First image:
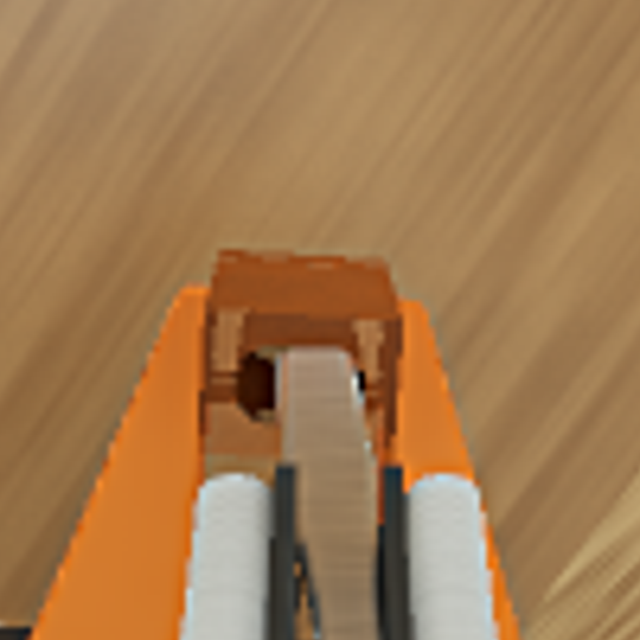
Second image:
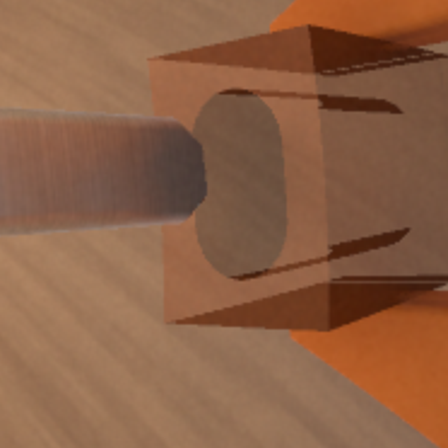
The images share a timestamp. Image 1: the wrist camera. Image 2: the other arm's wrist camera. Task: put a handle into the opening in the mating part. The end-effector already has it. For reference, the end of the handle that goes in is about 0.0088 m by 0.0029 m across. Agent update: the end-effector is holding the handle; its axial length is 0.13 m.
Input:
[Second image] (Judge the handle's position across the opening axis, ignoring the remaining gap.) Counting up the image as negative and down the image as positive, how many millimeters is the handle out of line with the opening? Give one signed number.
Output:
-1.4 mm
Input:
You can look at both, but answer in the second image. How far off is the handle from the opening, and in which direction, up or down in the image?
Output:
1.4 mm up
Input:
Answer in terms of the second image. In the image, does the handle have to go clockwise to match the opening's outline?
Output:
Yes.
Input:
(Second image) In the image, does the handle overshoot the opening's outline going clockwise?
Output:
No.
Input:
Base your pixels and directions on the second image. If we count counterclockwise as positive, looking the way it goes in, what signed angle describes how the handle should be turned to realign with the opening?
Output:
-4°
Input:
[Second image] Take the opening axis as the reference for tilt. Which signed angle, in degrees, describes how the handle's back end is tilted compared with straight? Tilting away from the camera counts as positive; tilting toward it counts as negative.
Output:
-2°
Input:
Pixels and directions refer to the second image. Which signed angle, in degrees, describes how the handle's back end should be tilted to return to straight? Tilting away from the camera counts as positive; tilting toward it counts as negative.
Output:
+2°
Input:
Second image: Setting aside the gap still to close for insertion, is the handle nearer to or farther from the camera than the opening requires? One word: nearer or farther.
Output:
farther
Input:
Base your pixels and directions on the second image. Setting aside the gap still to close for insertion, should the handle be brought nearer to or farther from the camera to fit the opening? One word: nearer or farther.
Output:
nearer
